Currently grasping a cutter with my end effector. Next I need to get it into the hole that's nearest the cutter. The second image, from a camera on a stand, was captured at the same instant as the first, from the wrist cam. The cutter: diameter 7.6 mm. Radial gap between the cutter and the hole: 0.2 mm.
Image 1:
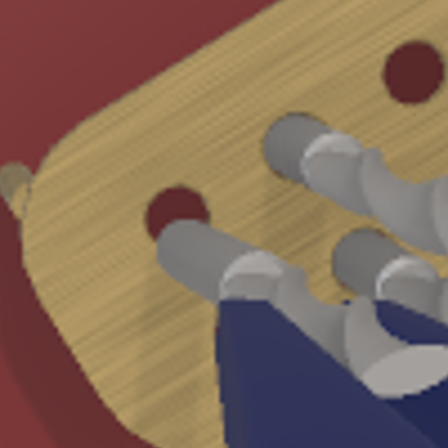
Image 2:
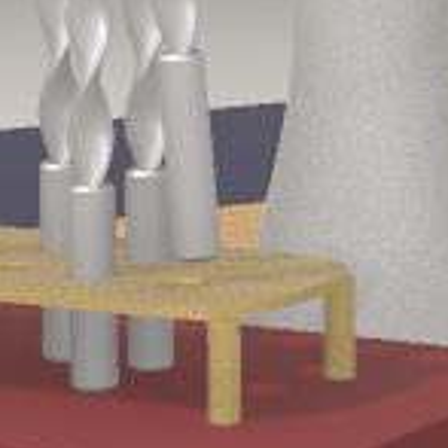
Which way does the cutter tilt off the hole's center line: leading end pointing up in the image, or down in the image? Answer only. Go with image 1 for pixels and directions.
Down
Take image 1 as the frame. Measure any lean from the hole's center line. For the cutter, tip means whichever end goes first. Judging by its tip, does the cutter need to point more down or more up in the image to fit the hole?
up
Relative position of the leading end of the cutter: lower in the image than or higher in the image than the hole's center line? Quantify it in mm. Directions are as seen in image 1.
Lower, 2.9 mm
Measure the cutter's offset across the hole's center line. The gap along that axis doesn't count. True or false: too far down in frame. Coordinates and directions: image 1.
True
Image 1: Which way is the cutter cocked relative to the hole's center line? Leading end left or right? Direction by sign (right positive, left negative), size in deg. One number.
1
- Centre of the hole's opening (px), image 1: (179, 219)
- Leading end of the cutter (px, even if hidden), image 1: (185, 249)
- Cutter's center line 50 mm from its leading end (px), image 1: (310, 317)
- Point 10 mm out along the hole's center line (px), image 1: (198, 235)
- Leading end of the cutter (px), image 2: (198, 257)
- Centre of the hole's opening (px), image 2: (182, 284)
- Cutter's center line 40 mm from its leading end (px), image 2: (175, 12)
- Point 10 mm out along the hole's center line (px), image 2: (181, 222)
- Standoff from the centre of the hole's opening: 4.1 mm
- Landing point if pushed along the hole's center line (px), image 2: (198, 282)
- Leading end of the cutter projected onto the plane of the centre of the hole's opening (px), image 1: (178, 242)
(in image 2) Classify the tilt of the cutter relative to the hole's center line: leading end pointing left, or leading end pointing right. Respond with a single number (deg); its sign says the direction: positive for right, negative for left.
4
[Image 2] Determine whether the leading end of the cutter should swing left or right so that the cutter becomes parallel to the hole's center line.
Left
